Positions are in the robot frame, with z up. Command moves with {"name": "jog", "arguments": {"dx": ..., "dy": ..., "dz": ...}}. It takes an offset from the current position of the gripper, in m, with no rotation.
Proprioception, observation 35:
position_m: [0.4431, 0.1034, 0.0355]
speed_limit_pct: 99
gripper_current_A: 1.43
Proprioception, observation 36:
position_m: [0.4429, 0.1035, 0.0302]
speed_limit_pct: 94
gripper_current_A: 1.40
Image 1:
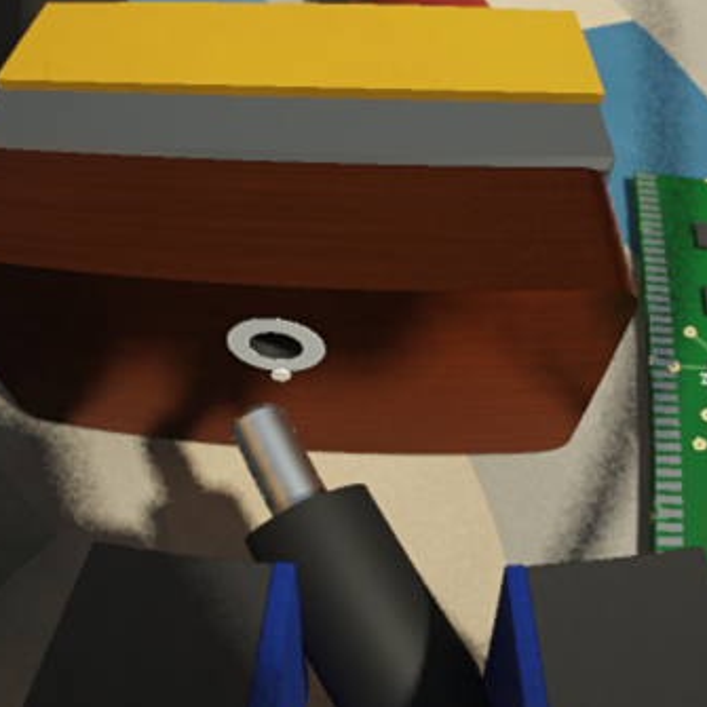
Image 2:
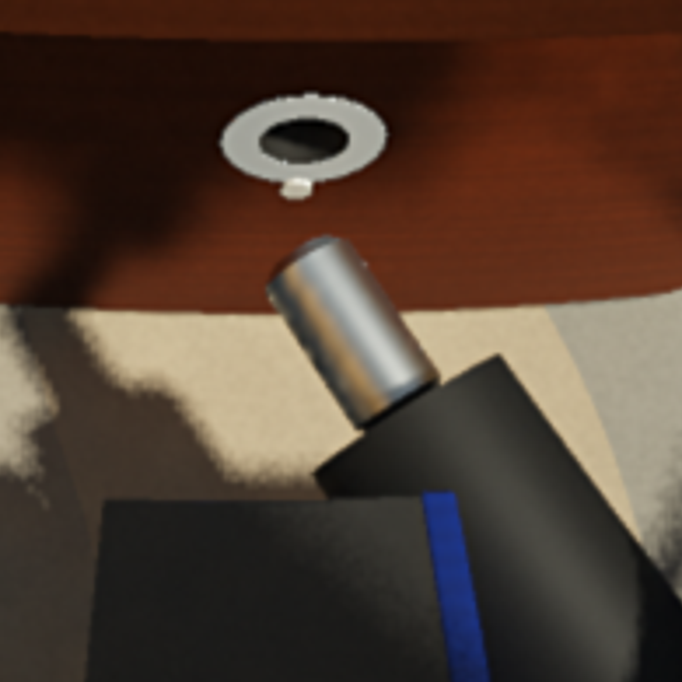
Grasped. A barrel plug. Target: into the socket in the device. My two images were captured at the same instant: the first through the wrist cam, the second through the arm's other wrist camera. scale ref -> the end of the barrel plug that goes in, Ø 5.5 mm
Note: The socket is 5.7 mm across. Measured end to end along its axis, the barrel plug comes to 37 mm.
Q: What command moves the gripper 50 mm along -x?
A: {"name": "jog", "arguments": {"dx": -0.0500, "dy": 0.0000, "dz": 0.0000}}
